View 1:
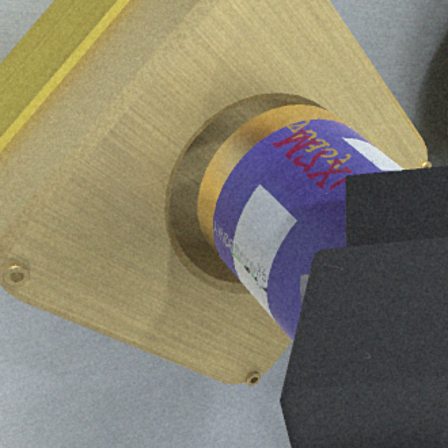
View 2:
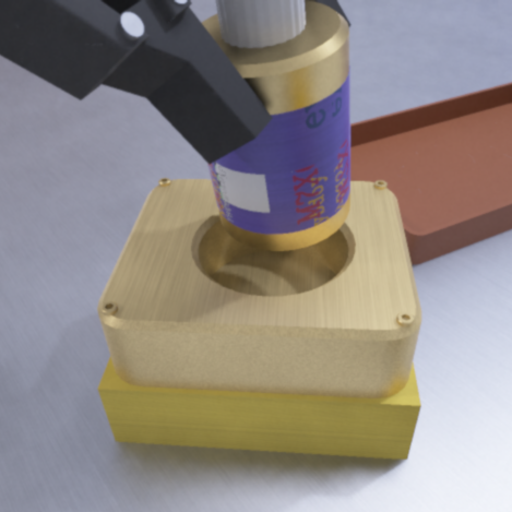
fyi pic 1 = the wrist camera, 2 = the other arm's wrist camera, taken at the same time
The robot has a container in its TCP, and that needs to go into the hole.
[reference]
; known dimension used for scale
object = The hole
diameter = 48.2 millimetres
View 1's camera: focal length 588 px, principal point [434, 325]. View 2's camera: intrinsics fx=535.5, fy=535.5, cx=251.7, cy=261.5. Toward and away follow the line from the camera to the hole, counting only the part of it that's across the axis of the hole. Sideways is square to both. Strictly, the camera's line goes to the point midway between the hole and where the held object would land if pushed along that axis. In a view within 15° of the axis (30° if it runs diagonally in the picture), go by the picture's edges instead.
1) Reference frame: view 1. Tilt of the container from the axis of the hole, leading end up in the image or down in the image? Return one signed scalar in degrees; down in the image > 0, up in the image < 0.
-5
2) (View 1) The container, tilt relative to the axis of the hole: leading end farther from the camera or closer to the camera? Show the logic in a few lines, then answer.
If it were straight, the container would be seen about 37° from end-on
It's seen about 45° from end-on
Its back end leans 45 - 37 = 8° farther from the camera, so its leading end points closer to the camera
Answer: Closer
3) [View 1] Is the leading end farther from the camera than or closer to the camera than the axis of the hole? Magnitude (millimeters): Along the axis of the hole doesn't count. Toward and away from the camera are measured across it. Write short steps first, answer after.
View 1: leading end at [279, 187], hole at [271, 201]
View 2: leading end at [284, 210], hole at [272, 241]
Let g be the gap along the axis, d the offset away from view 1's camera, and s the offset downward in view 1
s ≈ -3.9 mm
In view 1 it looks -0.6 mm out along the axis: 0.61 g + 0.79 d + 0.02 s = -0.6
In view 2 it looks 10.0 mm out along the axis: 0.81 g - 0.59 d + 0.01 s = 10.0
Solving: g = 7.6 mm, d = -6.5 mm
Answer: Closer, 6.5 mm
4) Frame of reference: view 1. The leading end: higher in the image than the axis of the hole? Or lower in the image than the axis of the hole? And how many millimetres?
Higher, 3.9 mm
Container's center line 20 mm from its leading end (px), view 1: [329, 234]
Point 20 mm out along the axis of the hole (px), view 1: [316, 236]
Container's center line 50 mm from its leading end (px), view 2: [266, 59]
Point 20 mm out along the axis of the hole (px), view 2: [271, 187]
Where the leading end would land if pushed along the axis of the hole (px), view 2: [284, 229]
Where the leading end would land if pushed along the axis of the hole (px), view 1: [263, 174]
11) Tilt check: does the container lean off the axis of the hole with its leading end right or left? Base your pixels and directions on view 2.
Right
